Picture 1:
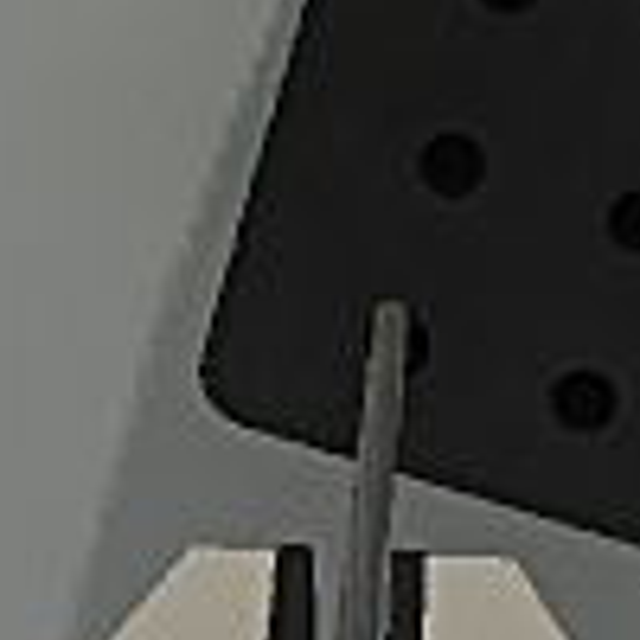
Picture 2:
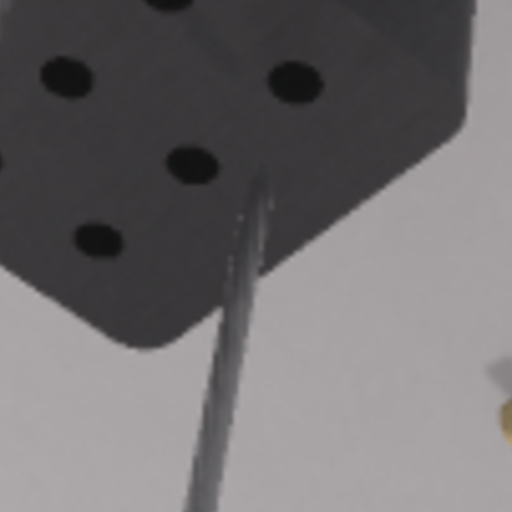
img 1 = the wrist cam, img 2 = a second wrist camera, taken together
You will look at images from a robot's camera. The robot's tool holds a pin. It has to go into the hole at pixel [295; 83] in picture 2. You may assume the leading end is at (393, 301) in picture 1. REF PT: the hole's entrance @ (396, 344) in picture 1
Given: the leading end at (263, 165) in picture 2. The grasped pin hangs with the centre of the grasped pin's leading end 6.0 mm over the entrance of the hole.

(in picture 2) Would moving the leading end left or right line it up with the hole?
right

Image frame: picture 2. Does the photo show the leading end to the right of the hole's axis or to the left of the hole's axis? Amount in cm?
left, 0.16 cm

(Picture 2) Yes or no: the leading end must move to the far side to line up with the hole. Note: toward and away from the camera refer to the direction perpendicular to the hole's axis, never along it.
no

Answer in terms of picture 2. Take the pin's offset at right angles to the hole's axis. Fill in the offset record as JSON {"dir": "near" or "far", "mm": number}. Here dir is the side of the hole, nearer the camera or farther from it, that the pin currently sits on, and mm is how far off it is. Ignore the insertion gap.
{"dir": "far", "mm": 5.7}

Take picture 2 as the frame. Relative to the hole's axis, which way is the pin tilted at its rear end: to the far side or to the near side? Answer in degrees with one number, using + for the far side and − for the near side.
0
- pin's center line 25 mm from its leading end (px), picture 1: (380, 423)
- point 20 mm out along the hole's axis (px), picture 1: (387, 442)
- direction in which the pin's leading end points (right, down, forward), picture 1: [0.08, -0.13, 0.99]
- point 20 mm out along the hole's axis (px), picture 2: (269, 232)
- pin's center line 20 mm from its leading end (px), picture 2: (234, 322)
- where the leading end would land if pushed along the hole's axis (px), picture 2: (271, 122)
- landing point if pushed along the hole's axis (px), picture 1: (396, 275)

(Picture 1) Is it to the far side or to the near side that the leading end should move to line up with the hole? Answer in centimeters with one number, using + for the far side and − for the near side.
0.59

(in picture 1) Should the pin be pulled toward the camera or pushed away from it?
pushed
